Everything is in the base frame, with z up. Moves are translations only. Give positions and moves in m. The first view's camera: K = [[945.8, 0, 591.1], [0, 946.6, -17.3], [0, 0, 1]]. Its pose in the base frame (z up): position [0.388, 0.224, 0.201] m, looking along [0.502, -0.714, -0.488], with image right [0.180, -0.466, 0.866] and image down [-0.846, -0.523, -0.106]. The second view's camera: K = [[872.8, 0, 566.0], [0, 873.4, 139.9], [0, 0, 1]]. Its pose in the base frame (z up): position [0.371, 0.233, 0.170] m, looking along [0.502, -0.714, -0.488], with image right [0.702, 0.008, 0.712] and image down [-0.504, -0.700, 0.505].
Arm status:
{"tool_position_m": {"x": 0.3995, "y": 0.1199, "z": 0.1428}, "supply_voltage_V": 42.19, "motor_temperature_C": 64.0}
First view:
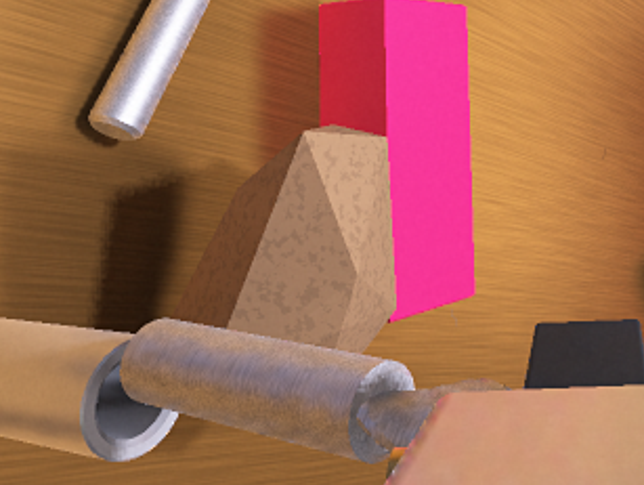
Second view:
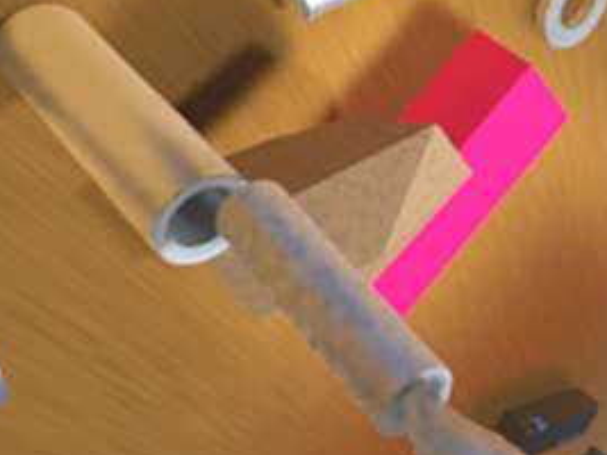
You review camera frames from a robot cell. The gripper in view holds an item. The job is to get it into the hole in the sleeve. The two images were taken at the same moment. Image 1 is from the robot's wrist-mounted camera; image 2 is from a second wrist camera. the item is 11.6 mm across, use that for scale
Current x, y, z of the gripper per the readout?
{"x": 0.3995, "y": 0.1199, "z": 0.1428}
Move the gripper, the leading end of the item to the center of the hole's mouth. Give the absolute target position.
{"x": 0.3945, "y": 0.1146, "z": 0.1359}
